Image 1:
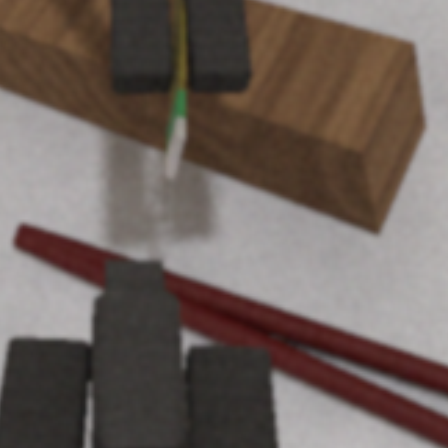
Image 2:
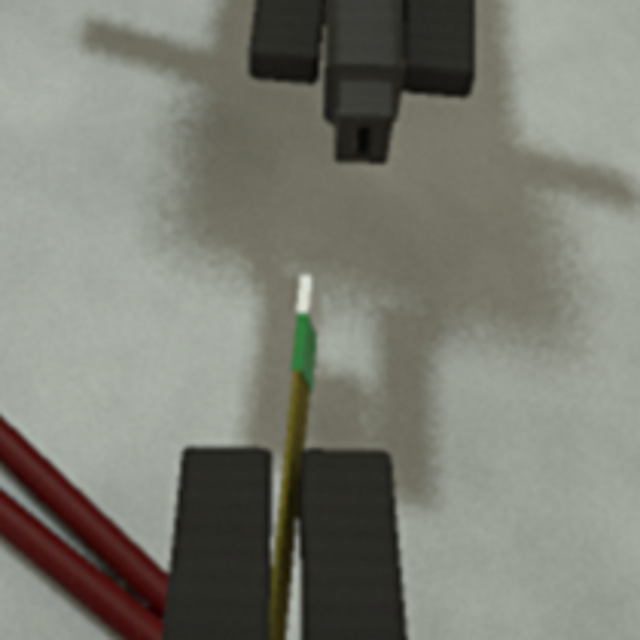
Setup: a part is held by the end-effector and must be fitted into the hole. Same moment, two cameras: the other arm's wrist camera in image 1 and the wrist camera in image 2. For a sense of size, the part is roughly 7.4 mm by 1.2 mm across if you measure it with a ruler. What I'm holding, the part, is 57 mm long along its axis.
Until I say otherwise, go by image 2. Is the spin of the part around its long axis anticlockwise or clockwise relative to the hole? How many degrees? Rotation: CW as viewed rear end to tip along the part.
anticlockwise, 10°
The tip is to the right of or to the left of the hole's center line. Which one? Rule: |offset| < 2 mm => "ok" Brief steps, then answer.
Tip at (311, 288), hole at (363, 142)
Gap along the axis ≈ 20.1 mm
Pushed straight in, it lands at (313, 126)
Its miss has a component of 49.6 px to the left
Scale that way ≈ 8.02 px/mm
Offset = 49.6 / 8.02 = 6.2 mm
So: left
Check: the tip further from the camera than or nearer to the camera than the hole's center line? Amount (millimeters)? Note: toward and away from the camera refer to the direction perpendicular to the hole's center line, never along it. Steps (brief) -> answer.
Image 2: tip at (311, 288), hole at (363, 142)
Image 1: tip at (175, 157), hole at (132, 297)
Let g be the gap along the axis, d the offset away from image 2's camera, and s the offset to the right in image 2
s ≈ -6.2 mm
In image 2 it looks 16.1 mm out along the axis: 0.9 g + 0.44 d + 0.01 s = 16.1
In image 1 it looks 17.3 mm out along the axis: 0.74 g - 0.67 d + 0.06 s = 17.3
Solving: g = 20.0 mm, d = -4.2 mm
So: nearer, 4.2 mm
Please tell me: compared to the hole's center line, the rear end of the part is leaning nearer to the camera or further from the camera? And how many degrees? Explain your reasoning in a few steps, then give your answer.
If it were straight, the part would be seen about 70° from end-on
It's seen about 70° from end-on
Its rear end leans 70 - 70 = 0°
So: 0°
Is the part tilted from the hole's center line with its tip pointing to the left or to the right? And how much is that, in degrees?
right, 5°
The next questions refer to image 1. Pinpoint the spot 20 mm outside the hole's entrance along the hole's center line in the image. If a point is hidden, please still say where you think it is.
(128, 179)
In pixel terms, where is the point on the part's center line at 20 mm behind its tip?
(177, 67)
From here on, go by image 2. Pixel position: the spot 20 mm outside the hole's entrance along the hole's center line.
(365, 302)
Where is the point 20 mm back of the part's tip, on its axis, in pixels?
(291, 484)
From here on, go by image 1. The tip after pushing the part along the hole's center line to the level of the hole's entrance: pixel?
(186, 273)
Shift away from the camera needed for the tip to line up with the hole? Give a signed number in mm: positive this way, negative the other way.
3.3
